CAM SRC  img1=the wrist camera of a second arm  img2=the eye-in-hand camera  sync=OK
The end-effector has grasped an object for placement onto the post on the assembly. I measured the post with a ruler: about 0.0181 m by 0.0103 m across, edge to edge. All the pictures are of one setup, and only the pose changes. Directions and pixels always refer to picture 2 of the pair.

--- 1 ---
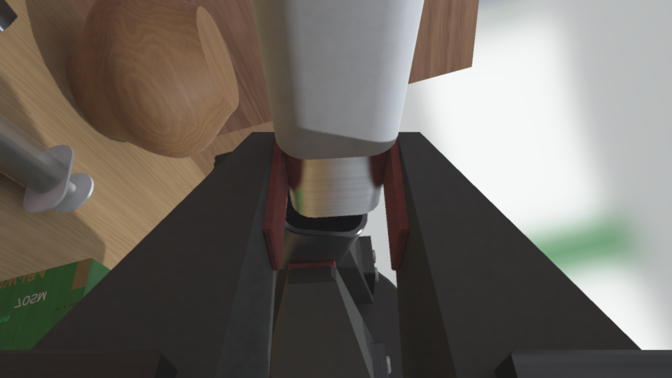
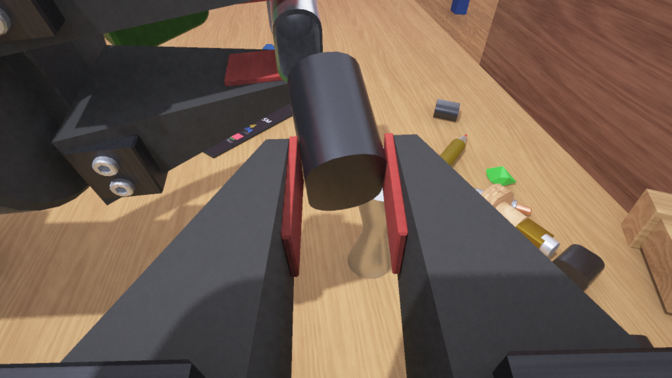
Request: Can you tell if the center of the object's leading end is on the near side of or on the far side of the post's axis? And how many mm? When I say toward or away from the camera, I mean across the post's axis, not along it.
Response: Far side, 3 mm
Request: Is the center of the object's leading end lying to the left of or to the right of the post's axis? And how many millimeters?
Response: Right, 4 mm
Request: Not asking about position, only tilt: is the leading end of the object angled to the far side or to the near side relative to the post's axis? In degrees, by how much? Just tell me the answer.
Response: Near side, 14°

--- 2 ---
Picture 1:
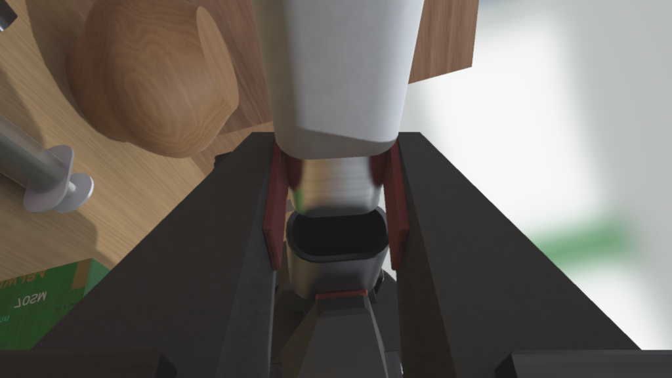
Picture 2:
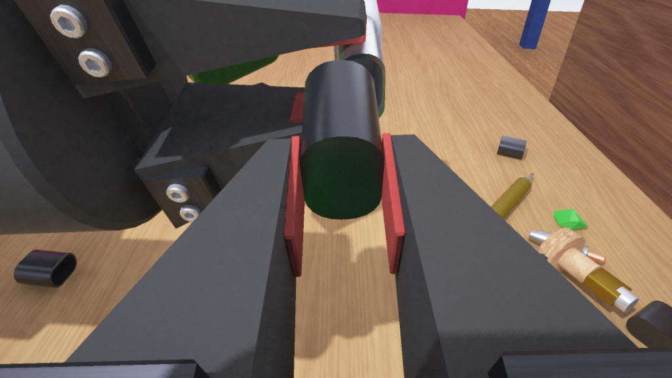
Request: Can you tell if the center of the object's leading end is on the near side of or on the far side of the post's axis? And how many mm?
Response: 0 mm
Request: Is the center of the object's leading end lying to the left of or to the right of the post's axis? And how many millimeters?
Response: Left, 5 mm
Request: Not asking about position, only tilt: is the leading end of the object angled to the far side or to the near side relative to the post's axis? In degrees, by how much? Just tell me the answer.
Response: Near side, 3°

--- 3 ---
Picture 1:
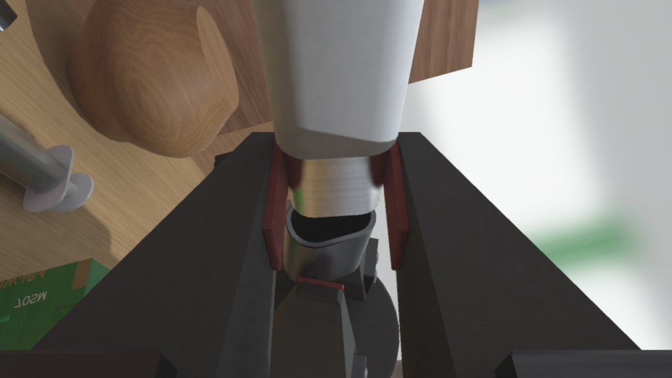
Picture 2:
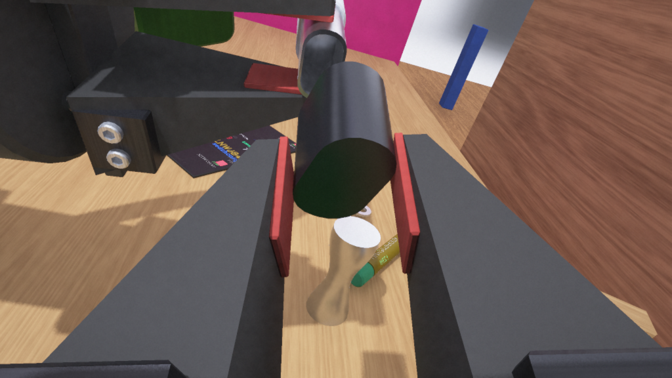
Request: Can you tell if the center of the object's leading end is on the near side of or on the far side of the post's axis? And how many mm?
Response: Far side, 2 mm
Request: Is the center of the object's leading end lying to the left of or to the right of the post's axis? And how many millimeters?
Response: Right, 4 mm
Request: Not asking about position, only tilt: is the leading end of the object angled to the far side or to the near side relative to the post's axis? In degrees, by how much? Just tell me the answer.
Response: Near side, 6°
